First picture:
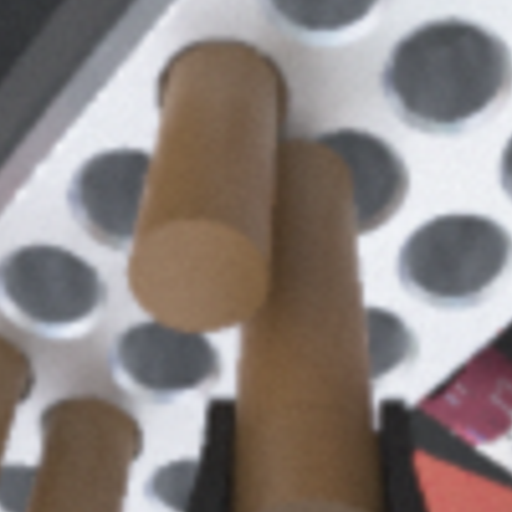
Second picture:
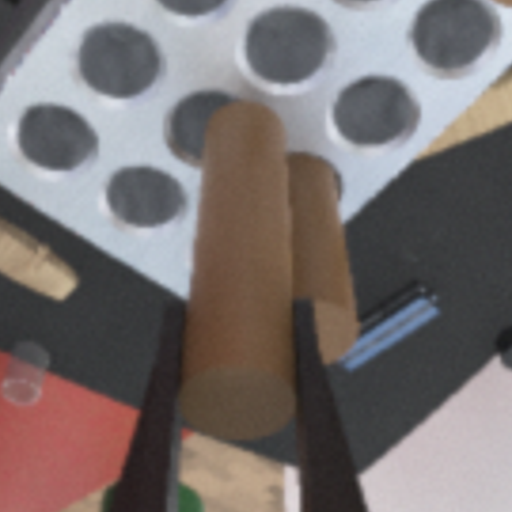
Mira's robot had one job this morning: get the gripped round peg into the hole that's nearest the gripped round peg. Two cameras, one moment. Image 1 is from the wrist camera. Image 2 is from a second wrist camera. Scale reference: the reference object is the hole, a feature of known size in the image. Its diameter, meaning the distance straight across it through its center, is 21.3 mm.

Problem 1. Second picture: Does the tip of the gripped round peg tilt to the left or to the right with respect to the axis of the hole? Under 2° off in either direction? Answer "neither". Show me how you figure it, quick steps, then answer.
Tip at x=245, y=135
50 mm back along its center line: x=241, y=259
If it were straight, that would be at x=247, y=260
The difference has a component of 5.4 px to the left
At about 4.71 px/mm, that's 5.4 / 4.71 = 1.1 mm
Its tail end leans asin(1.1 / 50) = 1° that way, so its tip points to the right
Final answer: neither
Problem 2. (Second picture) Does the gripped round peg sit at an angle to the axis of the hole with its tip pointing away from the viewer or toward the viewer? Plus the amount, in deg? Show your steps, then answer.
Tip at x=245, y=135
50 mm back along its center line: x=241, y=259
If it were straight, that would be at x=247, y=260
The difference has a component of 0.3 px toward the viewer
At about 3.55 px/mm, that's 0.3 / 3.55 = 0.1 mm
Its tail end leans asin(0.1 / 50) = 0° that way
Final answer: 0°
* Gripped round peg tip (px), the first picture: x=298, y=185
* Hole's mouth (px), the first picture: x=344, y=184
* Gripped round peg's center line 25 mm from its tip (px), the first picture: x=300, y=262
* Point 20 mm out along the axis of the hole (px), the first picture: x=348, y=243
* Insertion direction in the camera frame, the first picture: [0.00, -0.44, 0.90]
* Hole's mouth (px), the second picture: x=210, y=131
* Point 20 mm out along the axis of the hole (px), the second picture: x=208, y=174
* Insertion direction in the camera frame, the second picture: [0.00, -0.44, 0.90]
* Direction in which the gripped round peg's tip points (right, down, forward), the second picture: [0.02, -0.44, 0.90]
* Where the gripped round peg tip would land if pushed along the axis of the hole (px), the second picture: x=245, y=133
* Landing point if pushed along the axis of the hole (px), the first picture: x=298, y=182
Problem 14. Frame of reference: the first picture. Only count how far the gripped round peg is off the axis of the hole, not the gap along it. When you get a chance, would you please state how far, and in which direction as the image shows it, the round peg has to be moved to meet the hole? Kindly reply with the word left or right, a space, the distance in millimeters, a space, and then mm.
right 9.1 mm
